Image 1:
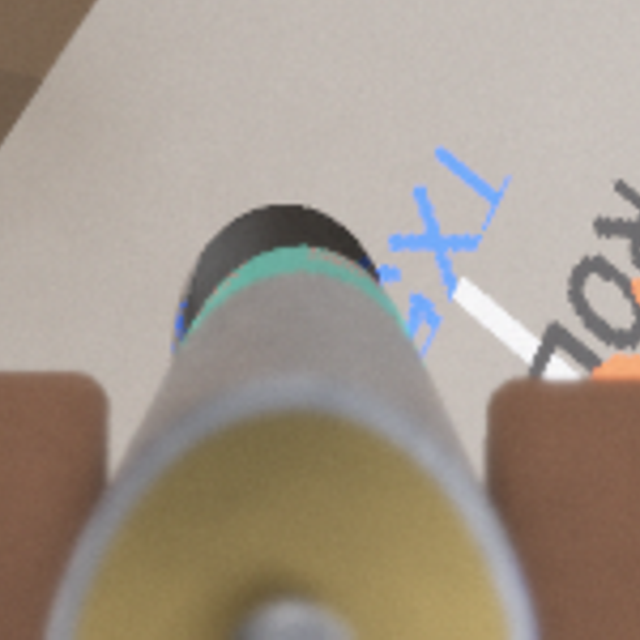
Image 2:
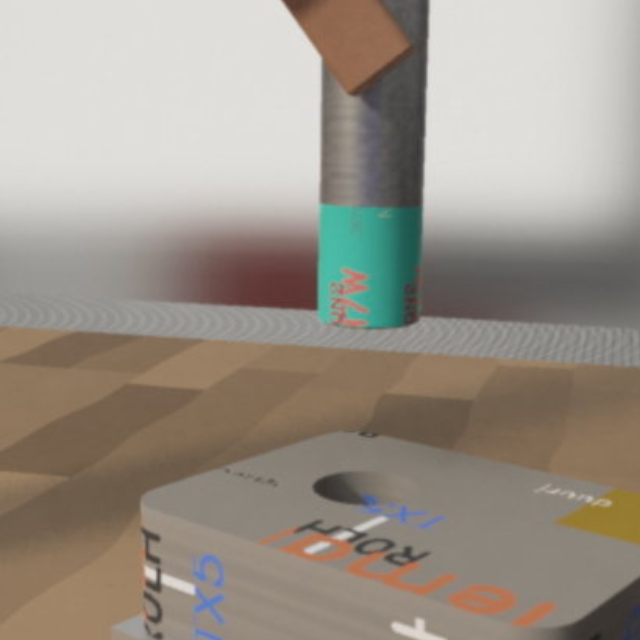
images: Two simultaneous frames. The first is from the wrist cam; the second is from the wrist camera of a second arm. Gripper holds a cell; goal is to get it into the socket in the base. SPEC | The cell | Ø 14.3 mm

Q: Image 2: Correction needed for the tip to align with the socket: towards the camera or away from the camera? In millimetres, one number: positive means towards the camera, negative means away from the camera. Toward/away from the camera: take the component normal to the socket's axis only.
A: -1.2
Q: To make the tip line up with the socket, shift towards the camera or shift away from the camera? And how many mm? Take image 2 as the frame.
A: away, 1.2 mm
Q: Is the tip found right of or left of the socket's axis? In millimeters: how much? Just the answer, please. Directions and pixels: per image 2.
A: left, 0.1 mm
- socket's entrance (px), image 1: (282,345)
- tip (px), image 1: (298,408)
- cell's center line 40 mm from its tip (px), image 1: (293,616)
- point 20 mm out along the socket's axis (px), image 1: (277,391)
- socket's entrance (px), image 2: (366,487)
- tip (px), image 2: (369,320)
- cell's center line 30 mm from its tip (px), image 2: (373,100)
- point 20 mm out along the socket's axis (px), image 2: (369,354)
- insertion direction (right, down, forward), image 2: [-0.02, 0.97, 0.24]
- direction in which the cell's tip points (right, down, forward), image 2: [-0.02, 0.97, 0.24]
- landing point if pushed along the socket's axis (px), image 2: (365,490)
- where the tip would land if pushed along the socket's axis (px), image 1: (299,346)
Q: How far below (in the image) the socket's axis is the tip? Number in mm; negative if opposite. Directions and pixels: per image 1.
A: 0.1
